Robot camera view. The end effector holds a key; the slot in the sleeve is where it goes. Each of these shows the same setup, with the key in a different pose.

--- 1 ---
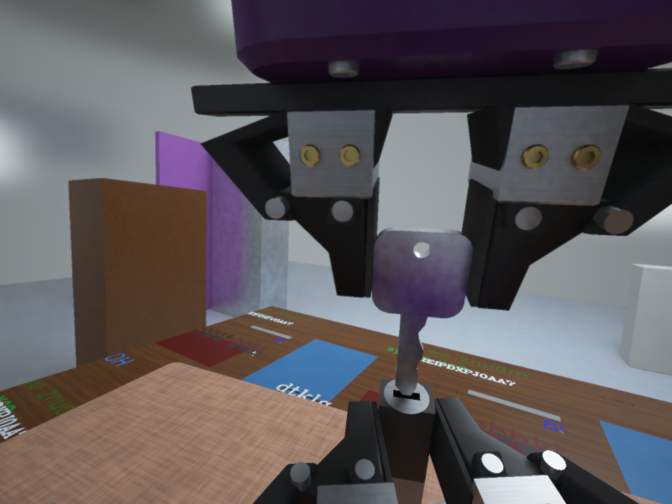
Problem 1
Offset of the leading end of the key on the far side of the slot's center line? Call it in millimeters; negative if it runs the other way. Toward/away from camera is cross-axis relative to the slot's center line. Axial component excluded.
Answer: 0

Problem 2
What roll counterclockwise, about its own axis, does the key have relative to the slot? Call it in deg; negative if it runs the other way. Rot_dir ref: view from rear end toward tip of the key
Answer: 0

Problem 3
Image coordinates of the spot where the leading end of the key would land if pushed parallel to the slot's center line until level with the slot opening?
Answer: [406, 395]

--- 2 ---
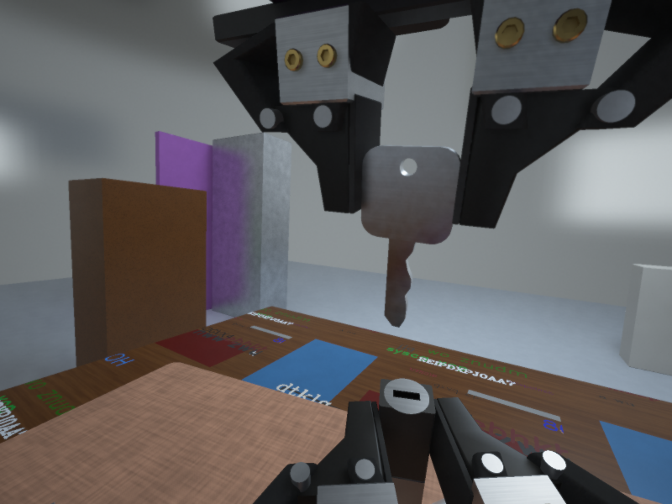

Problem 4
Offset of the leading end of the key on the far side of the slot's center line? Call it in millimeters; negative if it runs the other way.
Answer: 6

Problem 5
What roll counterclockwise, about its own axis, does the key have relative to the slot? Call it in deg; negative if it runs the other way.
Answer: -14

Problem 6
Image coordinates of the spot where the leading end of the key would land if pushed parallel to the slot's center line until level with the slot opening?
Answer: [392, 377]

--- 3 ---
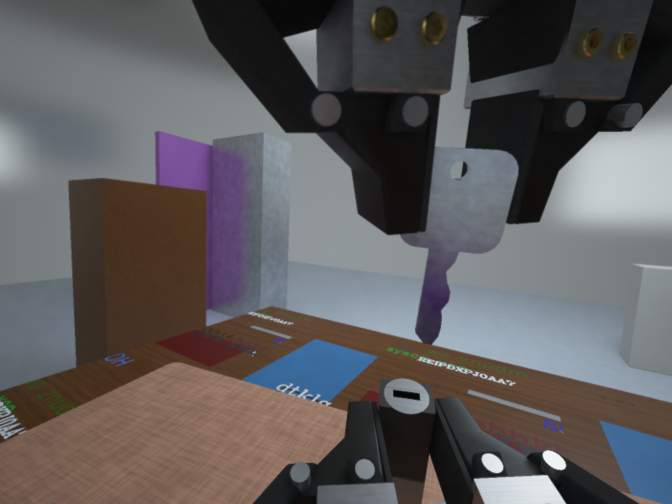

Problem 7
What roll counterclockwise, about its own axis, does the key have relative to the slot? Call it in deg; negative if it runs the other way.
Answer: -2

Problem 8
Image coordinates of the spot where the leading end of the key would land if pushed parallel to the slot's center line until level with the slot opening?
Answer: [420, 396]

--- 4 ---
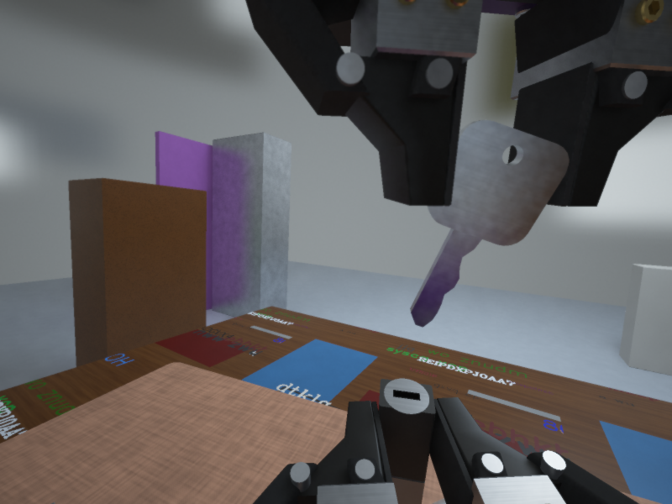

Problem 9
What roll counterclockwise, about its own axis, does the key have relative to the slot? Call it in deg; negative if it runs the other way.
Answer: 3

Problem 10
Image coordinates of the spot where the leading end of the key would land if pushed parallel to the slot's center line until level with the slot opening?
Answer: [410, 395]

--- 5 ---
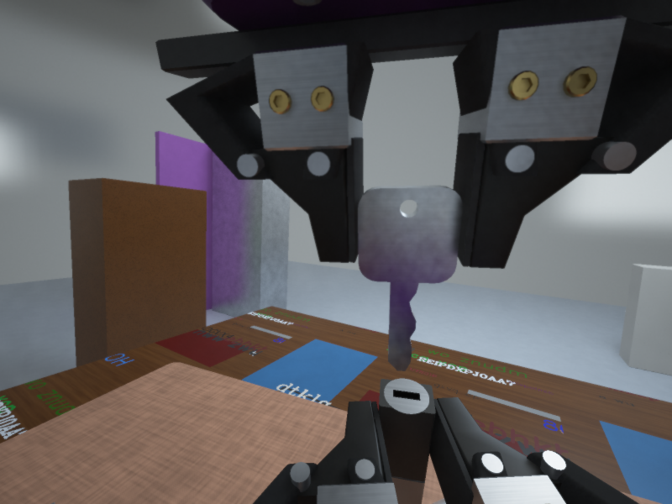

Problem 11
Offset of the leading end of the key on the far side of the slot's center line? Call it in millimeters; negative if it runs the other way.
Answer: -2

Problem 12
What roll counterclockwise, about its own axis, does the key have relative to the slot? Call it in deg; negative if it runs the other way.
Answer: 2

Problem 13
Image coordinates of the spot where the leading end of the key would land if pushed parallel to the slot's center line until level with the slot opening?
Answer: [398, 399]
